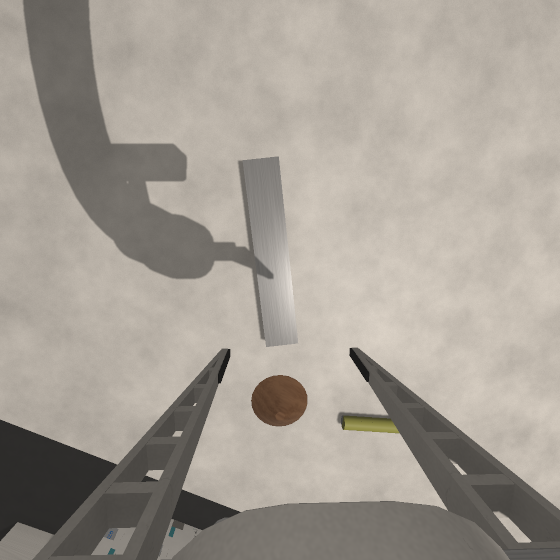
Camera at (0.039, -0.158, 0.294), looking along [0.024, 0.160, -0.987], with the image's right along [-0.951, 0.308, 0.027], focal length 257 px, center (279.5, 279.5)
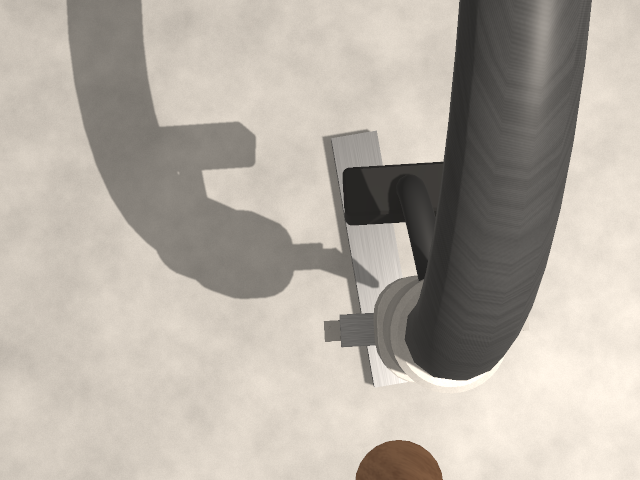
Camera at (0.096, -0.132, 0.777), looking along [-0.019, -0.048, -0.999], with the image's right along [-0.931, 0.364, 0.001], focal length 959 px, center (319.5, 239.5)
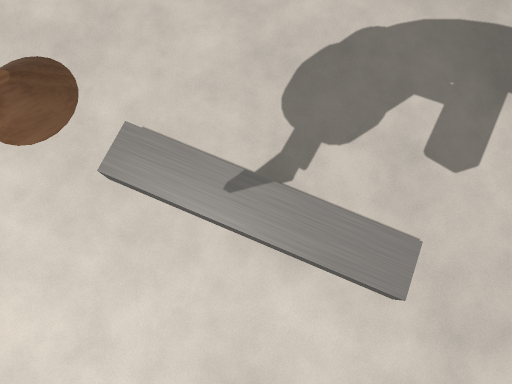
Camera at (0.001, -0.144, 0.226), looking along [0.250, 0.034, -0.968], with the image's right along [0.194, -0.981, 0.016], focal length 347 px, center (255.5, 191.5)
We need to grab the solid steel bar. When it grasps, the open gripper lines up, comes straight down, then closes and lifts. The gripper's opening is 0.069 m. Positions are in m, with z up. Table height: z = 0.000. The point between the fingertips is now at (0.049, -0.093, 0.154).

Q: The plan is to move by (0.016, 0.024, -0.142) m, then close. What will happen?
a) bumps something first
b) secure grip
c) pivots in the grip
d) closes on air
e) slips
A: c
